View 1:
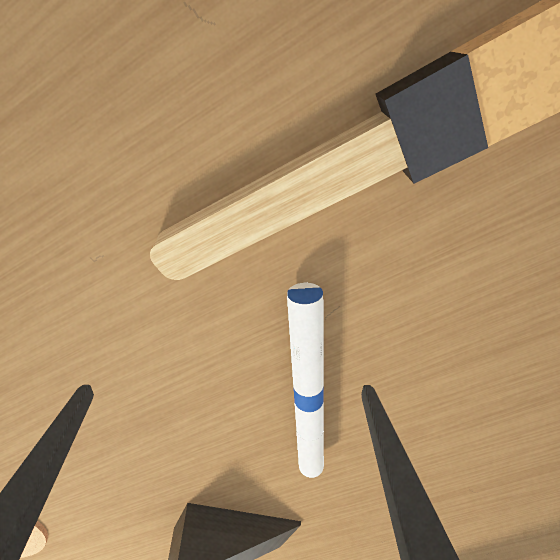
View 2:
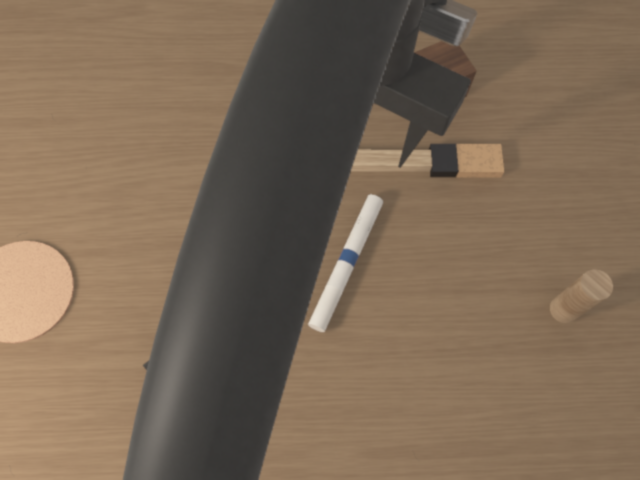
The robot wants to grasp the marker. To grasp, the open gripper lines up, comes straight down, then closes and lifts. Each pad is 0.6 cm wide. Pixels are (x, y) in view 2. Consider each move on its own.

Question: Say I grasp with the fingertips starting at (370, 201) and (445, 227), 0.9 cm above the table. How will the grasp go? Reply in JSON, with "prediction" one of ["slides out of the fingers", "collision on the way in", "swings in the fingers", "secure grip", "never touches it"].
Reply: {"prediction": "collision on the way in"}

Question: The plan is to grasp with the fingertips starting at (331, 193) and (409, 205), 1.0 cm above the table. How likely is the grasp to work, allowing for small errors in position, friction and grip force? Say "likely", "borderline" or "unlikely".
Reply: borderline

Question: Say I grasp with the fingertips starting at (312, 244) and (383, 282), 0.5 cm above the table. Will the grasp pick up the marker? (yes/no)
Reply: yes
